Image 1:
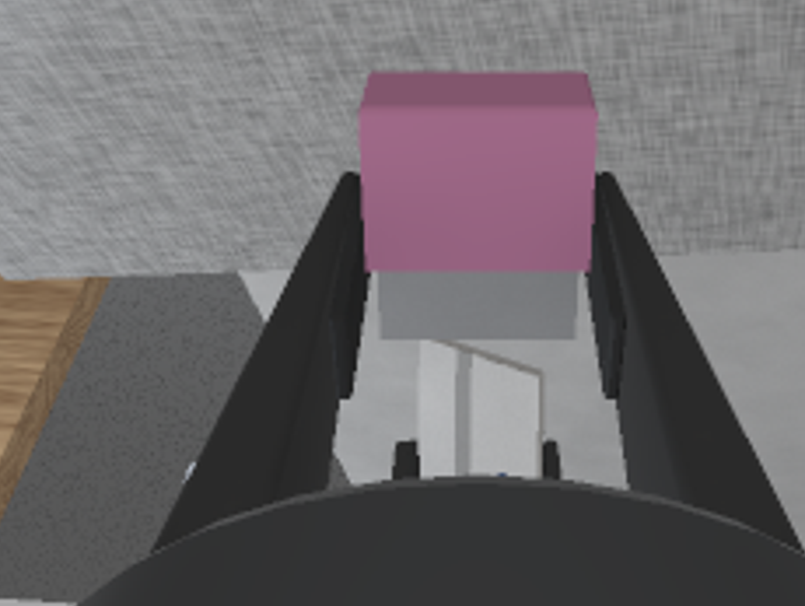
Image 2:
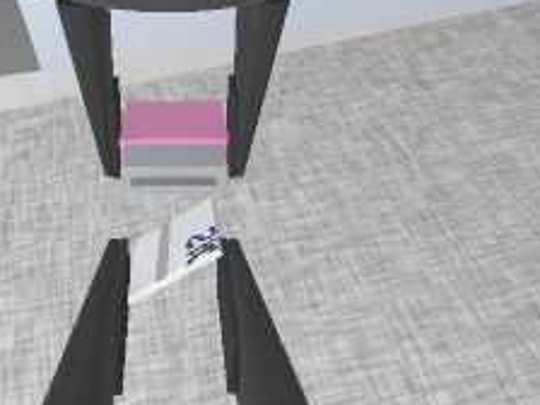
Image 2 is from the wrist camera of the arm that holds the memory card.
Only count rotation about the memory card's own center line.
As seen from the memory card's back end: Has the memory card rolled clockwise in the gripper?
no
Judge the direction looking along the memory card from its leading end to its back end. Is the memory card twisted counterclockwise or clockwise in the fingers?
clockwise
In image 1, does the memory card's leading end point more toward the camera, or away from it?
toward
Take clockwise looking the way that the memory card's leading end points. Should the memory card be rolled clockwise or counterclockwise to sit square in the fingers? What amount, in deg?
clockwise, 30°
